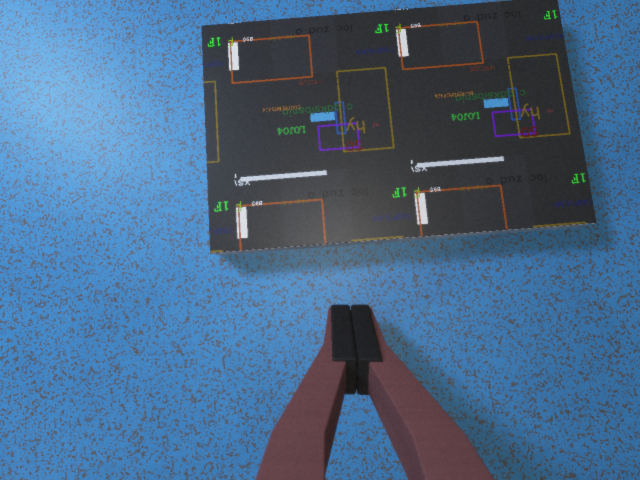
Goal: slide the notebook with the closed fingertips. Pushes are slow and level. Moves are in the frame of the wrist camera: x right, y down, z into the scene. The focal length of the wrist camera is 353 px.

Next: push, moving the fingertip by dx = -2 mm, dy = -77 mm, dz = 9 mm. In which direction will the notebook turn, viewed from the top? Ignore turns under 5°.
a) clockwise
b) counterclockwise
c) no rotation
a
